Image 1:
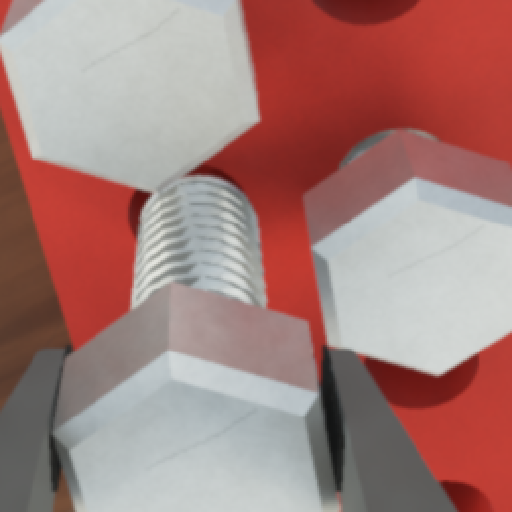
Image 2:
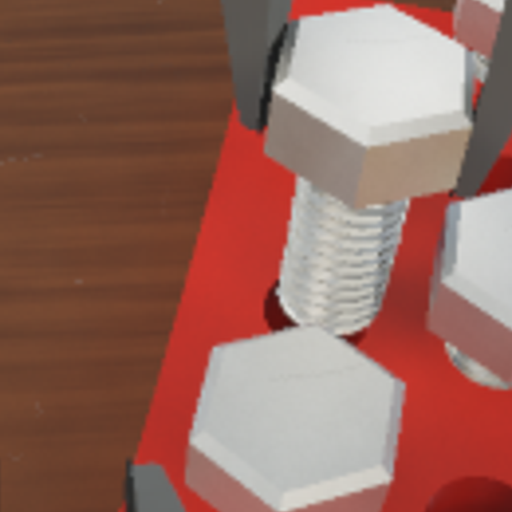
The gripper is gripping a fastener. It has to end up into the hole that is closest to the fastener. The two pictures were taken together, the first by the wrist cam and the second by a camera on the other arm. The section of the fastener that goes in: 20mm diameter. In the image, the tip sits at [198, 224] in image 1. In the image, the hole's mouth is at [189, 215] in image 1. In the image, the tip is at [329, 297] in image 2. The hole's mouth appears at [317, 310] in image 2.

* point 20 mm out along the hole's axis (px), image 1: [188, 292]
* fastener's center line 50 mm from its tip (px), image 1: [198, 446]
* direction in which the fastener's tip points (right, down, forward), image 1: [0.00, -0.38, 0.92]
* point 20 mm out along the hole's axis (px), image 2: [331, 242]
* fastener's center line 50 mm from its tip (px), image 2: [373, 92]
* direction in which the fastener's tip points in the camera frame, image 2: [0.00, 0.75, 0.66]
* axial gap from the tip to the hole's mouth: 3.8 mm
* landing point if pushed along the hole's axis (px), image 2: [327, 309]
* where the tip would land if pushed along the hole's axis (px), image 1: [198, 211]

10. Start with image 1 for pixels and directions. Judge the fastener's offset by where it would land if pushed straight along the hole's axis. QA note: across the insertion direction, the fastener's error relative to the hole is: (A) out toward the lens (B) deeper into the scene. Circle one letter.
A

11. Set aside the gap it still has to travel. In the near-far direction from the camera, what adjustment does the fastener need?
Move it farther from the camera.

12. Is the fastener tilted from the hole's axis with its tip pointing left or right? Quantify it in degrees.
0°

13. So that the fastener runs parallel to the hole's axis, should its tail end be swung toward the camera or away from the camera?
away

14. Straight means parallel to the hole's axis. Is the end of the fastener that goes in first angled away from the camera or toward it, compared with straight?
away

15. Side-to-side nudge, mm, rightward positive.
-1.5 mm

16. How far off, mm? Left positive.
-1.5 mm
